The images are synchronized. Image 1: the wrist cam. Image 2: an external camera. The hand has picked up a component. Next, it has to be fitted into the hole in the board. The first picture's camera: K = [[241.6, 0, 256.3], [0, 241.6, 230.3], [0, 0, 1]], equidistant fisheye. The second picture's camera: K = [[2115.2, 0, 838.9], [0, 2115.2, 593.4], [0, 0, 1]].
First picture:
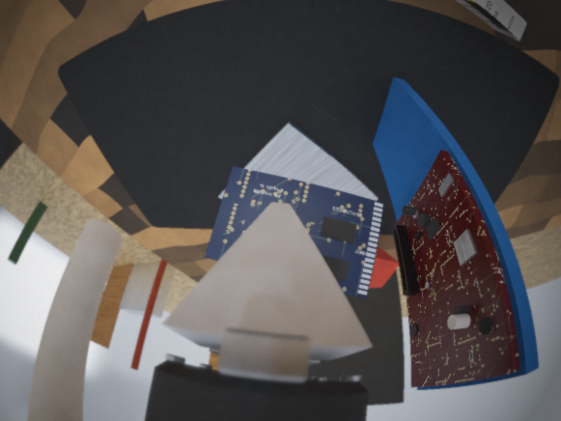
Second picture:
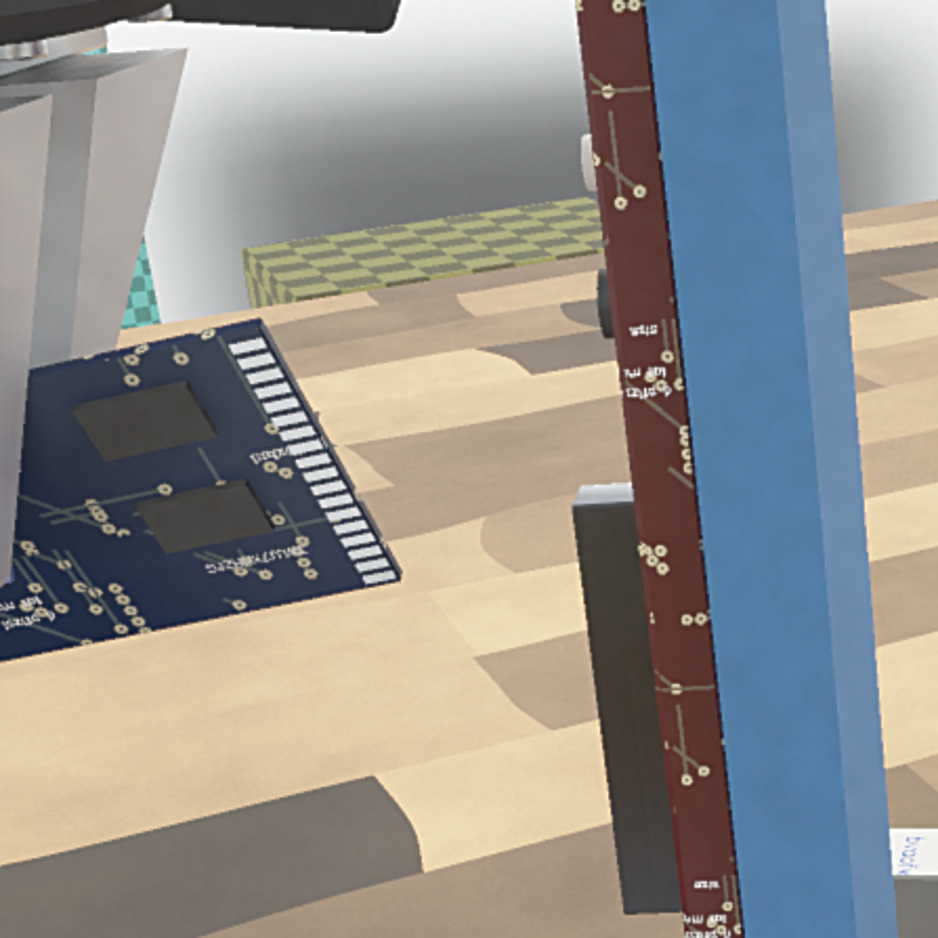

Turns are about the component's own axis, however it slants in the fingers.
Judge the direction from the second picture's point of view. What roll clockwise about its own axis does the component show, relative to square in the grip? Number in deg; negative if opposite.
-24
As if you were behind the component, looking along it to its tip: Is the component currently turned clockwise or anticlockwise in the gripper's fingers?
Clockwise
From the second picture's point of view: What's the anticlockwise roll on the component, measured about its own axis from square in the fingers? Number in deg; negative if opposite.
24
